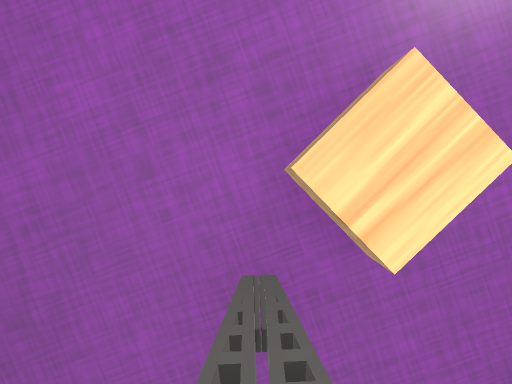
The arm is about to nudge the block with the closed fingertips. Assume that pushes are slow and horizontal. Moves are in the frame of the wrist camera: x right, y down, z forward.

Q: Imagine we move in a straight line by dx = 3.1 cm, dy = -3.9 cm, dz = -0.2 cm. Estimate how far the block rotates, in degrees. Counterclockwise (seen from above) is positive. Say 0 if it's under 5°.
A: -6
